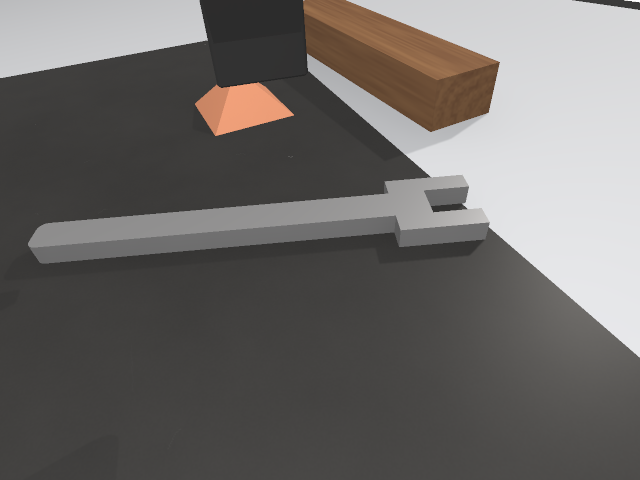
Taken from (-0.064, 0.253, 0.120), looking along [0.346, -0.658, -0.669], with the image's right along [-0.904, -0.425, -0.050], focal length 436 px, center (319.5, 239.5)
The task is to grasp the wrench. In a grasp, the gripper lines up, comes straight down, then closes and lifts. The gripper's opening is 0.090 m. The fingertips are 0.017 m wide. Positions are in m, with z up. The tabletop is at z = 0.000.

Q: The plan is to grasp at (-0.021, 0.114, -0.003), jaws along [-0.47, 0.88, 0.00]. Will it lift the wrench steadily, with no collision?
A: No.
